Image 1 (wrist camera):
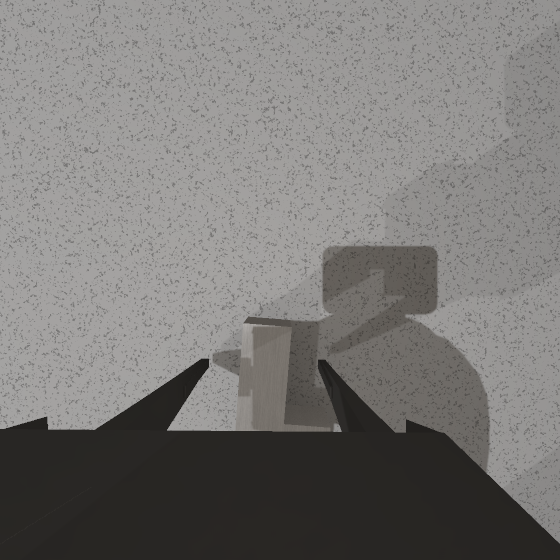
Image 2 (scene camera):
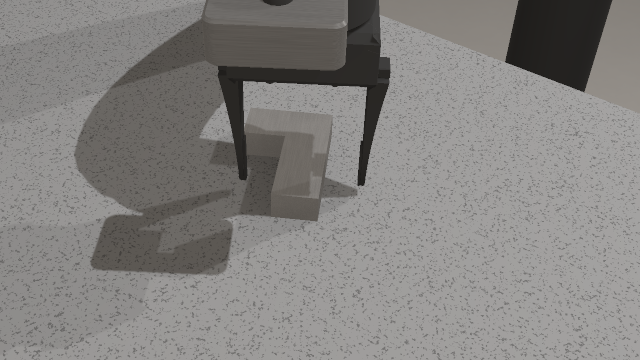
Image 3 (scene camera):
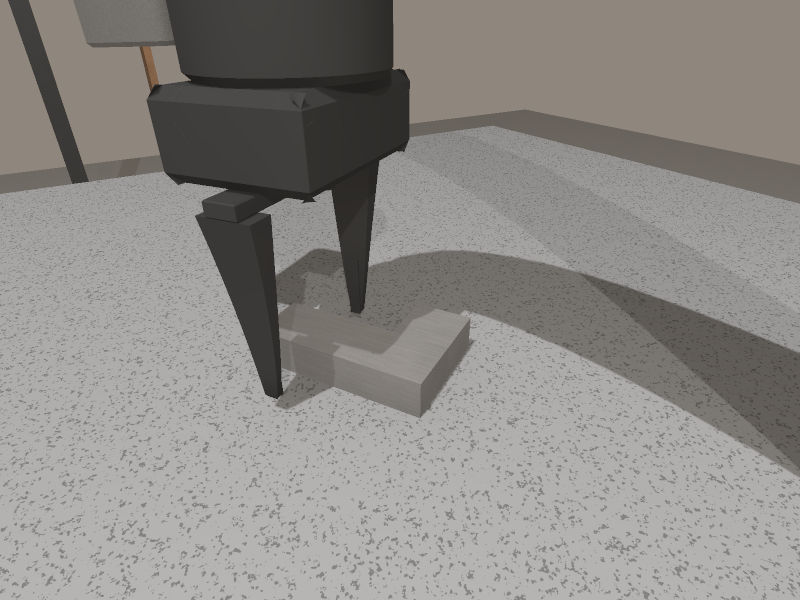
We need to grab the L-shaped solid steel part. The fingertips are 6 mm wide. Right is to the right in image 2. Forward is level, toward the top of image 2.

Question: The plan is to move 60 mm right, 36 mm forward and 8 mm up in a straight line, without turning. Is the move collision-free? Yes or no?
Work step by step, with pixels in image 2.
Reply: Path of the gripper's tip: (302, 180) to (396, 137)
Height above the table: 8 mm to 16 mm
After 24 mm, a finger hits the L-shaped solid steel part at (280, 156).
Answer: No
